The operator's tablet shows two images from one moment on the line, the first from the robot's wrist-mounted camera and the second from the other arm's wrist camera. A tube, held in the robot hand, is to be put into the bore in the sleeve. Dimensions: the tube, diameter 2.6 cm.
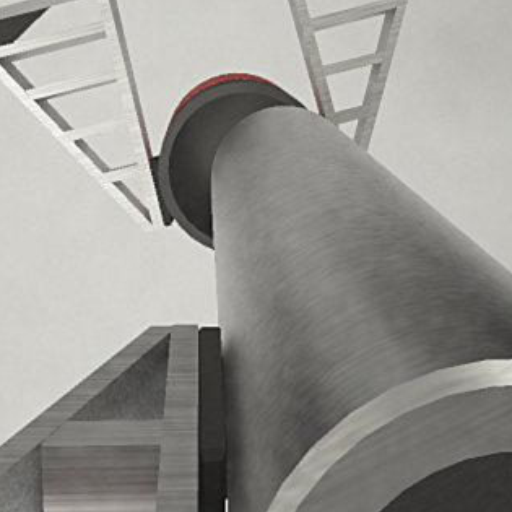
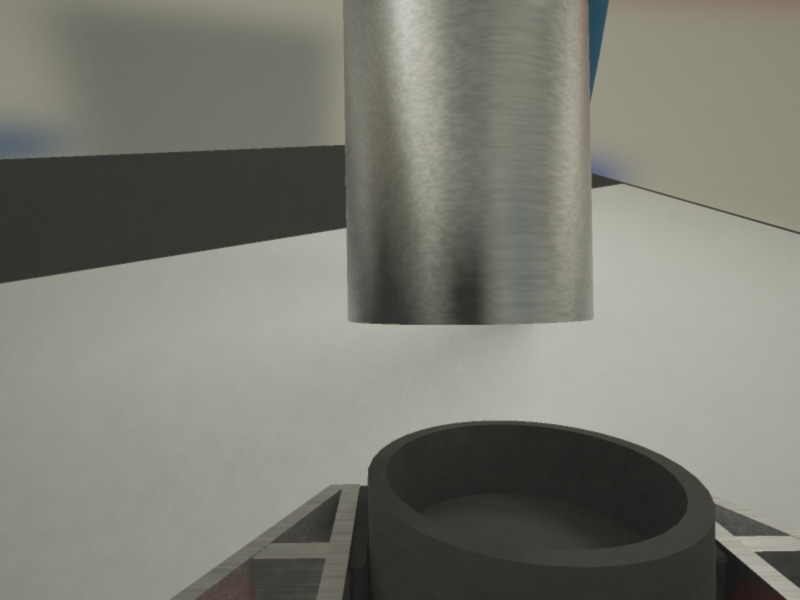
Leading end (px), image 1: [284, 179]
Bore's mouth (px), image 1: [245, 168]
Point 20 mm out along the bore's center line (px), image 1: [252, 192]
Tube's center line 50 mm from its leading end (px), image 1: [342, 295]
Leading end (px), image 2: [465, 318]
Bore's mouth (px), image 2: [522, 467]
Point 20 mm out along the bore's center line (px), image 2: [519, 287]
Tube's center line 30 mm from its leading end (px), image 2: [460, 49]
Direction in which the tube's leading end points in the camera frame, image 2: [0.02, 1.00, 0.00]
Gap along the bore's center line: 0.017 m
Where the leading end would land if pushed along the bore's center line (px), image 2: [468, 468]
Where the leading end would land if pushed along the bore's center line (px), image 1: [274, 161]
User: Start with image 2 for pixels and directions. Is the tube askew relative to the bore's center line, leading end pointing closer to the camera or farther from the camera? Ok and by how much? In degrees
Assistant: Closer, 1.4°
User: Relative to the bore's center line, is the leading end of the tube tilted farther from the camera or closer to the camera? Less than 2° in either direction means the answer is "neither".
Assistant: neither
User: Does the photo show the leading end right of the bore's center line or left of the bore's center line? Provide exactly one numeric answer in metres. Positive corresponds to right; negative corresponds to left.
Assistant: -0.006
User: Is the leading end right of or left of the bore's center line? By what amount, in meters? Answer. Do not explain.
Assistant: Left, 0.006 m
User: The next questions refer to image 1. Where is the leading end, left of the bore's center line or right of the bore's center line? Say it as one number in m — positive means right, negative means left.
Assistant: 0.006
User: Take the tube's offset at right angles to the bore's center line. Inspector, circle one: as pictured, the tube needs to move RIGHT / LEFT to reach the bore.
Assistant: Left
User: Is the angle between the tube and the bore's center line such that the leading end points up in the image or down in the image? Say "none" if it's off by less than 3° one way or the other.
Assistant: none
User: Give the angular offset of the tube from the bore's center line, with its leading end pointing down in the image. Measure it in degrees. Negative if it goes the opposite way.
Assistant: -1.4
